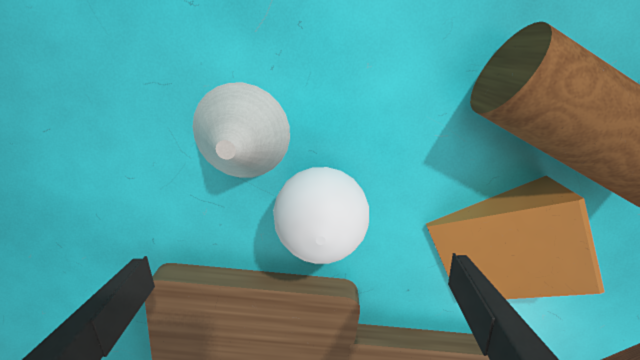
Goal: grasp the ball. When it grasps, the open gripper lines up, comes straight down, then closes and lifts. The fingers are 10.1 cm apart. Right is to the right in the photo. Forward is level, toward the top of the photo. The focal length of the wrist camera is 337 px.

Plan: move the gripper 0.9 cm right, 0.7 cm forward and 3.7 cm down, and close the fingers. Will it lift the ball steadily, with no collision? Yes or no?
Yes

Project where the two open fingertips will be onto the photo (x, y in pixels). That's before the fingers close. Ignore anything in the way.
(209, 203) and (444, 200)

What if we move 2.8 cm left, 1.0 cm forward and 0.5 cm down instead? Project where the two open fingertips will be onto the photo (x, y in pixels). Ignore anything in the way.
(69, 237) and (365, 234)
